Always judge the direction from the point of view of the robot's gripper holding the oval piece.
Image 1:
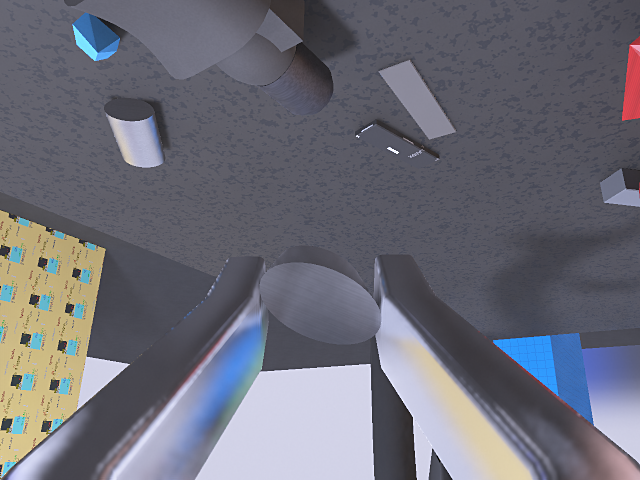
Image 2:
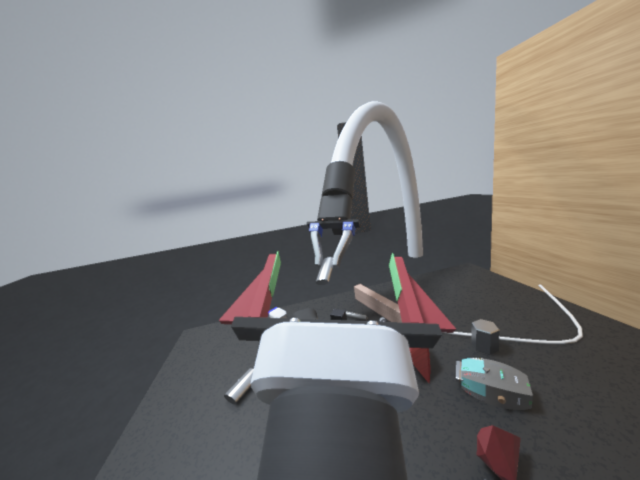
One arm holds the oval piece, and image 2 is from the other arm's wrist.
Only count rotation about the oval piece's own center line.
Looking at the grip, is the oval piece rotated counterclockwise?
no
